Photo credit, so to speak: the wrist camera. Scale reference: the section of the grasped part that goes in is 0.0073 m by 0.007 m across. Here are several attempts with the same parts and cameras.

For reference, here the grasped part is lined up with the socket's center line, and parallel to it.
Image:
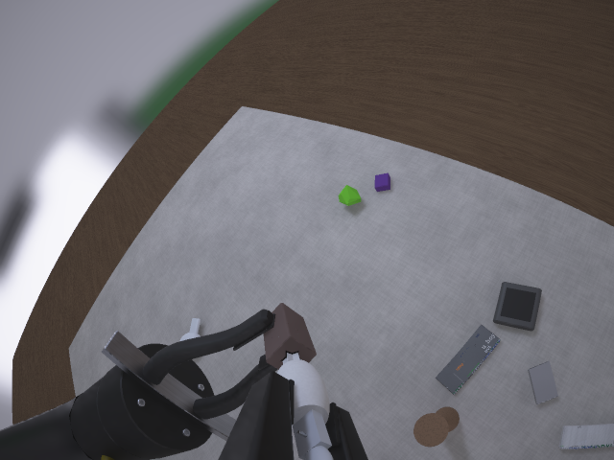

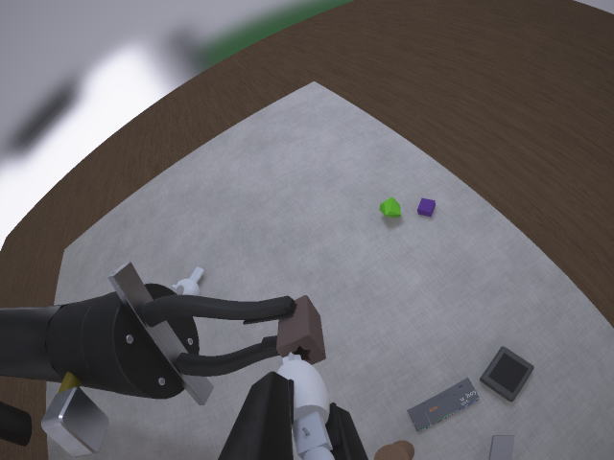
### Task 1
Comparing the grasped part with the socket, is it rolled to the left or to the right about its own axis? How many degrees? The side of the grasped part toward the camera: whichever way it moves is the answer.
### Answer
Right, 4°
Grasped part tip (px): [291, 358]
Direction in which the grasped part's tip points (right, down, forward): [-0.17, -0.19, 0.97]

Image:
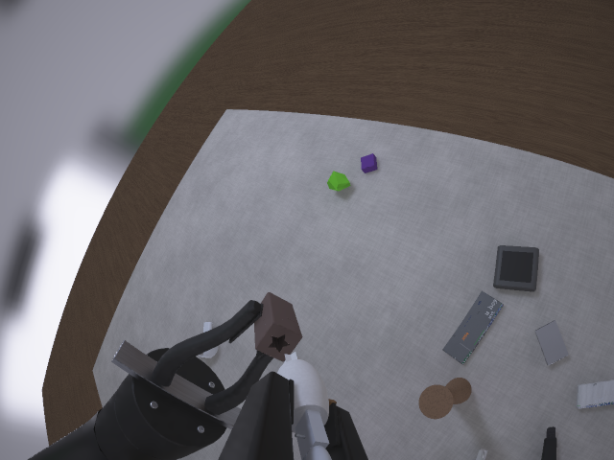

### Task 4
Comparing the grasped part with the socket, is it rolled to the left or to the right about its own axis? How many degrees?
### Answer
Left, 8°
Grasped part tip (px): [291, 358]
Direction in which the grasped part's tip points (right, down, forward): [-0.17, -0.19, 0.97]
